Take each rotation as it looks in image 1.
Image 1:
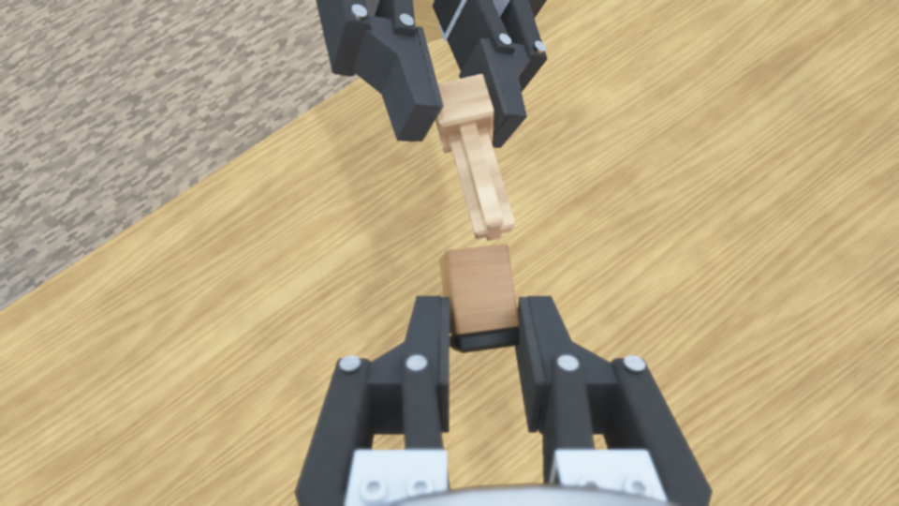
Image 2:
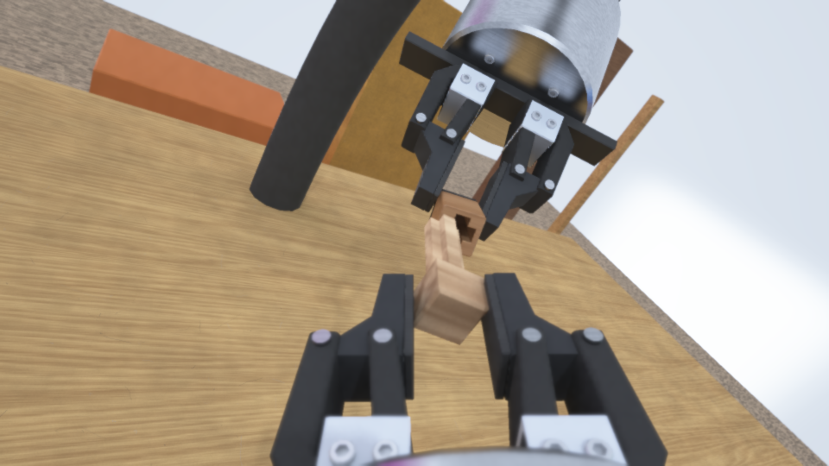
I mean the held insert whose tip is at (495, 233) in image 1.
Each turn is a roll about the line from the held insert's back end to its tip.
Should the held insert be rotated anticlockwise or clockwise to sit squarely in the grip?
Clockwise
